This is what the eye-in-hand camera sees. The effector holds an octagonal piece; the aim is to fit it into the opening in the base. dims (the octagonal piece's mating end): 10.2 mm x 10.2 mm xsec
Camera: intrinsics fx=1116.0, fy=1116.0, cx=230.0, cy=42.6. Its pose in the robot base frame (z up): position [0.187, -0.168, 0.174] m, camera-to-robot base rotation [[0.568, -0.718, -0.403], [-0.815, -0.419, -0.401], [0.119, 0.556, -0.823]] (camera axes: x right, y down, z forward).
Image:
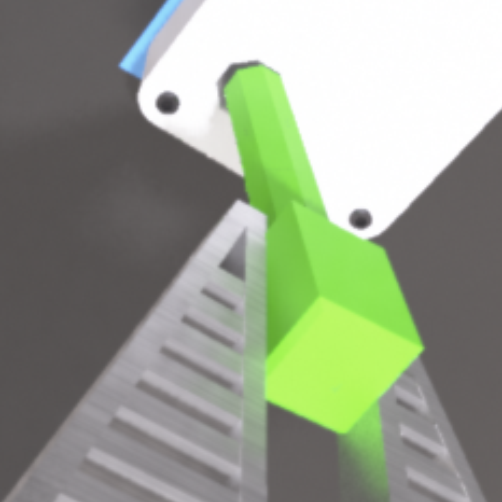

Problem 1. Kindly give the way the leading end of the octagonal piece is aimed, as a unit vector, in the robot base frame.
[-0.12, -0.09, -0.99]

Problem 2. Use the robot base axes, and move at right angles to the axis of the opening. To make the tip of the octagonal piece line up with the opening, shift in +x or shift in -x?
-x

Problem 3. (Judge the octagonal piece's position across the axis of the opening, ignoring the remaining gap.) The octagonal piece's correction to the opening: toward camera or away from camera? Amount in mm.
Away from camera, 0.7 mm.

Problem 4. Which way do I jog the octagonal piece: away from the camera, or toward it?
away

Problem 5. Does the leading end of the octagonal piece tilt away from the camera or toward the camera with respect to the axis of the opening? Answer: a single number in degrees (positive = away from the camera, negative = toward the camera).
+3

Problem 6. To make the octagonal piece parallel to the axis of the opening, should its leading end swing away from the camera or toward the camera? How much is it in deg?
Toward, 3°

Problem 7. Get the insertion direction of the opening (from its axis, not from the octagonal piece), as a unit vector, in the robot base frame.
[0.00, -0.19, -0.98]

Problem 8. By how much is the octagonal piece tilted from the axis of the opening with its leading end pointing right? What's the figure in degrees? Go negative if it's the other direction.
-8
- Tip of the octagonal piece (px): (254, 93)
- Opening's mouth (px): (249, 90)
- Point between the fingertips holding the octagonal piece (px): (298, 261)
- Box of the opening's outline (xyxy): [215, 61, 283, 119]
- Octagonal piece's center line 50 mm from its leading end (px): (305, 270)
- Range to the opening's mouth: 19.5 cm
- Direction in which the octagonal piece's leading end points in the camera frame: [-0.11, -0.43, 0.90]
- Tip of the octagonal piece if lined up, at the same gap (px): (249, 96)
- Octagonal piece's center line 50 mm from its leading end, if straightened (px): (249, 284)
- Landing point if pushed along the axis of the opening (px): (255, 87)
